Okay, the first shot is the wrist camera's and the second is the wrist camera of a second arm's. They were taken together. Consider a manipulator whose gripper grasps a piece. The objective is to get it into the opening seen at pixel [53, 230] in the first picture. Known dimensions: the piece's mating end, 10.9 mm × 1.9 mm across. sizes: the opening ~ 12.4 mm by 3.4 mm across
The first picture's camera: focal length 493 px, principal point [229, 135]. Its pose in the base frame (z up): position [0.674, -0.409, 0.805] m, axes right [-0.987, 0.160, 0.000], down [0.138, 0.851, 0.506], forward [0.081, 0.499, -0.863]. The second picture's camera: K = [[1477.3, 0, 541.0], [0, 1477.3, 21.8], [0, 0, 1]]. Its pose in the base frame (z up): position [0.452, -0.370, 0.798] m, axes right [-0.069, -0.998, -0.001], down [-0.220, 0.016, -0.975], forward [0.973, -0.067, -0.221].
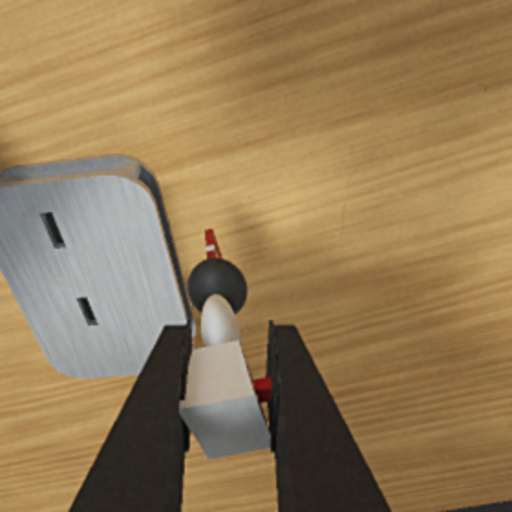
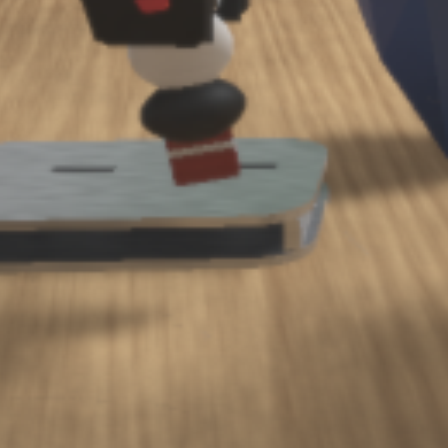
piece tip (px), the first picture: [213, 243]
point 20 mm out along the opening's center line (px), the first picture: [26, 289]
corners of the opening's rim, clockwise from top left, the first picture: [39, 213], [51, 211], [66, 247], [54, 248]
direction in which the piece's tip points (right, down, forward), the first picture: [-0.09, -0.60, 0.79]
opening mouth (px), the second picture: [245, 166]
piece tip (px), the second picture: [208, 179]
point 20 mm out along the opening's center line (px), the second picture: [240, 69]
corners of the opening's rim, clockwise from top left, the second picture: [214, 164], [277, 163], [275, 169], [212, 170]
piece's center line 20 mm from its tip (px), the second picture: [184, 67]
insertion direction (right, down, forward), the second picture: [0.00, 0.98, 0.22]
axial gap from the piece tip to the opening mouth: 12.1 mm
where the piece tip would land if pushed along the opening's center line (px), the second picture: [211, 247]
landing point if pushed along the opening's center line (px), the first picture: [215, 210]
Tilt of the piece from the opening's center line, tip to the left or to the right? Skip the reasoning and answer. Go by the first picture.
left
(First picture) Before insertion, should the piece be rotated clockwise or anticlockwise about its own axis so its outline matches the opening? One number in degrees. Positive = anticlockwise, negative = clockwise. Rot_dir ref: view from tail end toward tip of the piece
-4
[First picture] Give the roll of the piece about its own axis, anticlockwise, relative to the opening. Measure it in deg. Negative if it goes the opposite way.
4
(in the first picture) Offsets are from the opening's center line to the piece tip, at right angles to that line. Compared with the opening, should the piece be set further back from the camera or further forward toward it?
Further back
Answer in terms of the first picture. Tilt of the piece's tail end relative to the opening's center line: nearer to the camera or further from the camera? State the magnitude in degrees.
further, 5 deg
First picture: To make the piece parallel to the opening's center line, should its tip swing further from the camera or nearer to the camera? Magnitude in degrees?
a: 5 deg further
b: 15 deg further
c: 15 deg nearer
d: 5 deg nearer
a
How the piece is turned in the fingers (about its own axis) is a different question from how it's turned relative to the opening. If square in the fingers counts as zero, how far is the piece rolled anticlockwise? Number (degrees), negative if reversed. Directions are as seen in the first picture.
12
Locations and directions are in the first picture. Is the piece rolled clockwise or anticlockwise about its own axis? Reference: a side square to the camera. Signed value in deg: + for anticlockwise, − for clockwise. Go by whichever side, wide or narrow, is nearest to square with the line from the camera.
10
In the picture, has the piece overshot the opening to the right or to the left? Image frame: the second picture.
It has overshot to the left.
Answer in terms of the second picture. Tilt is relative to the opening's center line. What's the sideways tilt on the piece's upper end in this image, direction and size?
Left, 8°
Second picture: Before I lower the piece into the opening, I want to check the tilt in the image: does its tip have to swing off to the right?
No
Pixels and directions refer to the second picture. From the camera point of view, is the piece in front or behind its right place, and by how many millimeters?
In front, 42.9 mm
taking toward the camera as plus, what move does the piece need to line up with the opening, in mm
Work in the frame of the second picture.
-42.9 mm
